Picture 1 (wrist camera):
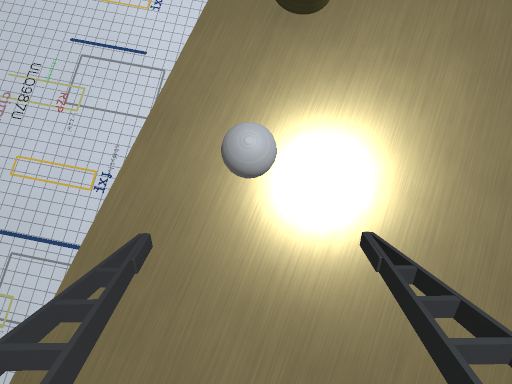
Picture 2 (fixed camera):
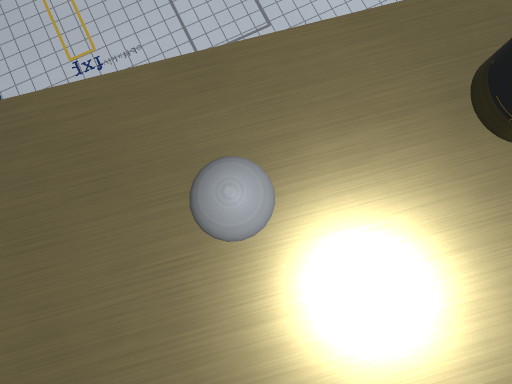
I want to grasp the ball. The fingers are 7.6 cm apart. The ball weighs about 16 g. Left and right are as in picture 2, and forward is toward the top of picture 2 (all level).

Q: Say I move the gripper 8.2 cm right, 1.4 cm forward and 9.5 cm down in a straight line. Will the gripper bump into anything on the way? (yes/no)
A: yes
